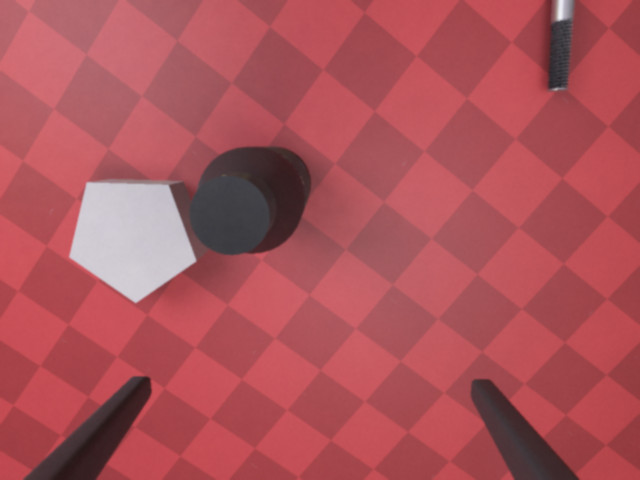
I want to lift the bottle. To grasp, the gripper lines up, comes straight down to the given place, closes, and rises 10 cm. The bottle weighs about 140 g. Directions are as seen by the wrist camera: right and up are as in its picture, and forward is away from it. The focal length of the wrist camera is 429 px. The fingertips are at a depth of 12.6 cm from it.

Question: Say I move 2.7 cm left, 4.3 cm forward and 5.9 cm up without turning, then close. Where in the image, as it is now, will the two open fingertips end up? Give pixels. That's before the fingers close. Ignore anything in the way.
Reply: (125, 199) and (363, 199)

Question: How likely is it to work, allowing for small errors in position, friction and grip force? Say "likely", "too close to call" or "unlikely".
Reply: likely

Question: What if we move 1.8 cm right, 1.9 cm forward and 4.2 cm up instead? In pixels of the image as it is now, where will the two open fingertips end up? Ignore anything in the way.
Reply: (225, 242) and (504, 243)

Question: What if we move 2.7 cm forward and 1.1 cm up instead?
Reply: (181, 328) and (444, 330)

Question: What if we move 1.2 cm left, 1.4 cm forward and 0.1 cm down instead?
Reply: (130, 375) and (417, 378)

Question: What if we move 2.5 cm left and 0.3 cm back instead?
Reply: (61, 389) and (388, 392)

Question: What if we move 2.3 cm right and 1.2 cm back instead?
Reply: (217, 401) and (573, 405)

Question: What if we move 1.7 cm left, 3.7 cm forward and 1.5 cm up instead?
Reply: (143, 314) and (391, 316)
